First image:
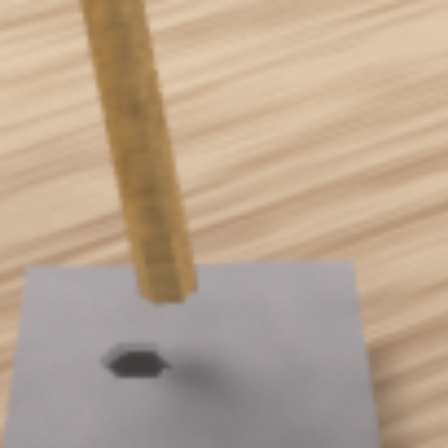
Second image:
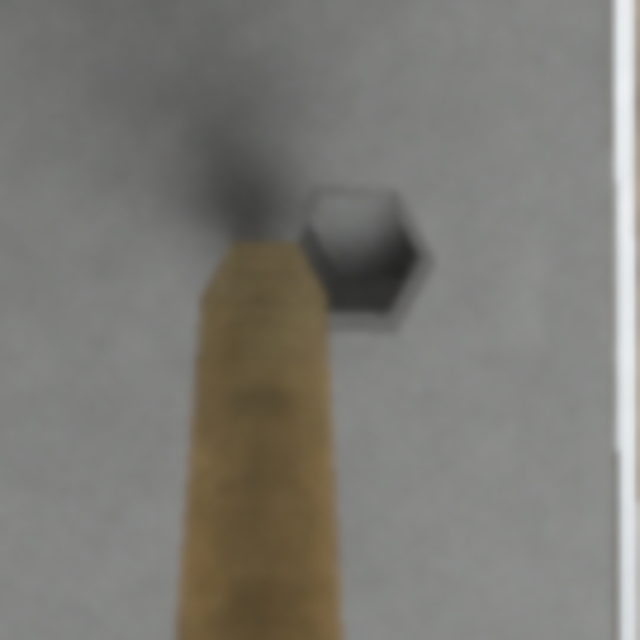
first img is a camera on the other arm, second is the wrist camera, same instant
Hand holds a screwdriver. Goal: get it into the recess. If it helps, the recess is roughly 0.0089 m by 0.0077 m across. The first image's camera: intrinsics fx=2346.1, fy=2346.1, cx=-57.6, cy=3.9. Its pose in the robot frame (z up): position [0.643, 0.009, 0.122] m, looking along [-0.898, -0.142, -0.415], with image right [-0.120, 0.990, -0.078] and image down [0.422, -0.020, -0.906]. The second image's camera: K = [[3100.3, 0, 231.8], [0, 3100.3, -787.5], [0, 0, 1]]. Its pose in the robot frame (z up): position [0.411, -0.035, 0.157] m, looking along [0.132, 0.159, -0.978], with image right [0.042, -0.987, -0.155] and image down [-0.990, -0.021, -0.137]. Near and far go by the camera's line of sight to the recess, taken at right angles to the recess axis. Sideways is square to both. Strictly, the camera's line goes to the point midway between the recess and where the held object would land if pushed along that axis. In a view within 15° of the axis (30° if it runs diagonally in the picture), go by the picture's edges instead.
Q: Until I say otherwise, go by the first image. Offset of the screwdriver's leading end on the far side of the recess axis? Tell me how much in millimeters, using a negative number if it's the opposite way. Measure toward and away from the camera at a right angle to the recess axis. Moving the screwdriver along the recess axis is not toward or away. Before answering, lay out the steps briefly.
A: The first image: tip at (169, 294), recess at (137, 359)
The second image: tip at (263, 294), recess at (354, 259)
Let g be the gap along the axis, d the offset away from the first image's camera, and s the offset to the right in the first image
s ≈ 4.7 mm
In the first image it looks 8.7 mm out along the axis: 0.87 g + 0.49 d = 8.7
In the second image it looks 4.4 mm out along the axis: 0.28 g + 0.87 d + 0.41 s = 4.4
Solving: g = 10.3 mm, d = -0.5 mm
Final answer: -0.5

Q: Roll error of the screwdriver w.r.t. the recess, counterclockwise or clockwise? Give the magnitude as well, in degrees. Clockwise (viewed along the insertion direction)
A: Clockwise, 1°

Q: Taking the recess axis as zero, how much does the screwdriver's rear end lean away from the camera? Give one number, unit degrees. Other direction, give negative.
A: 3
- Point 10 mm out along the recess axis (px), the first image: (134, 295)
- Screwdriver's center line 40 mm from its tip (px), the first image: (115, 19)
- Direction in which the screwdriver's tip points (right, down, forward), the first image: [0.20, 0.94, 0.28]
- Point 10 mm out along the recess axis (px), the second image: (336, 301)
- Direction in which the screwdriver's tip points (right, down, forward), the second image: [0.01, 0.01, 1.00]
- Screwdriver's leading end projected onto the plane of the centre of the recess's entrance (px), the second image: (285, 251)
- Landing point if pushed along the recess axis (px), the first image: (172, 360)
